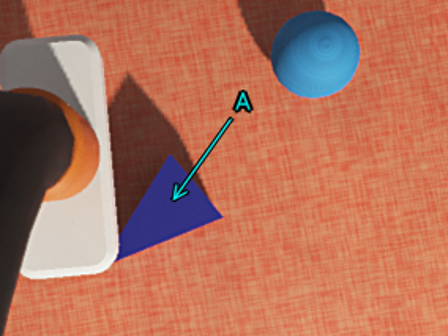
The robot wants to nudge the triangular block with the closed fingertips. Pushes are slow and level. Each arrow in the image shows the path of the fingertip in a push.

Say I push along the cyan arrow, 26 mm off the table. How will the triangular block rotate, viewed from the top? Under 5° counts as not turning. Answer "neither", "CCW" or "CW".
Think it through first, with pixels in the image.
The push goes from (230, 119) to (174, 198).
In the image, it goes mostly down.
The center of mass is at (164, 211).
The push's line passes through the center of mass.
Pushing down, through the center of mass, slides it with almost no turn.
Answer: neither
